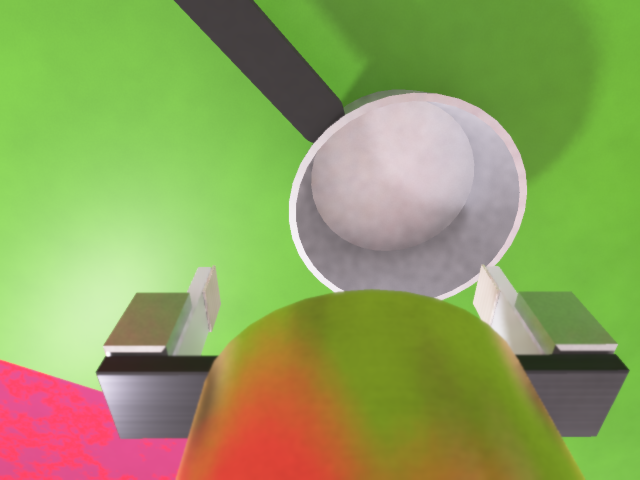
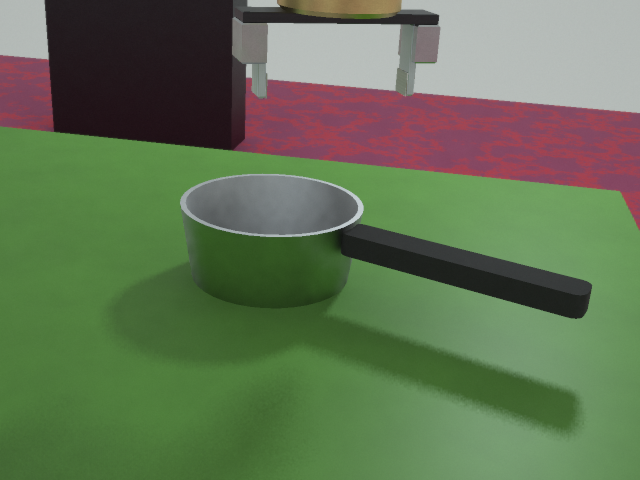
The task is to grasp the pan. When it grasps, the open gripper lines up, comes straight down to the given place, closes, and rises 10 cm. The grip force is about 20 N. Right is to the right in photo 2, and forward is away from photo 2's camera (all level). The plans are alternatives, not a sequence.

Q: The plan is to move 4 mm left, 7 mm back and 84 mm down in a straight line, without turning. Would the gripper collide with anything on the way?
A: No

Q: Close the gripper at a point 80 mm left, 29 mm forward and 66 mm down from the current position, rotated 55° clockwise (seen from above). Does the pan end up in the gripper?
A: No.
